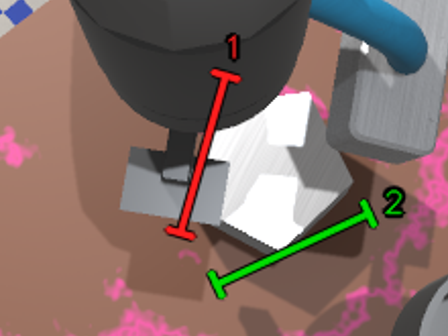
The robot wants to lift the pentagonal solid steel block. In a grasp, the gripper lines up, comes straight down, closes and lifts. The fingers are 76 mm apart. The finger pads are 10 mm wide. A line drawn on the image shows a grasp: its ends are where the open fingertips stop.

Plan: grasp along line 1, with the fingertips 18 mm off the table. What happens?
It slips out of the fingers as they lift.
